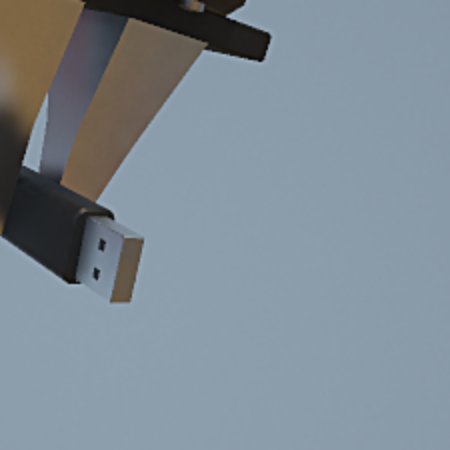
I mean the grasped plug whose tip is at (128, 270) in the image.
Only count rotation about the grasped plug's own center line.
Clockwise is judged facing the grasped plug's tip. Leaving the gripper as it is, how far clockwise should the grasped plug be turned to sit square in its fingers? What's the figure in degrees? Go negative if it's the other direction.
4

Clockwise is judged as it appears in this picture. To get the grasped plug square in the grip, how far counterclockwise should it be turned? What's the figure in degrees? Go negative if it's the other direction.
-4
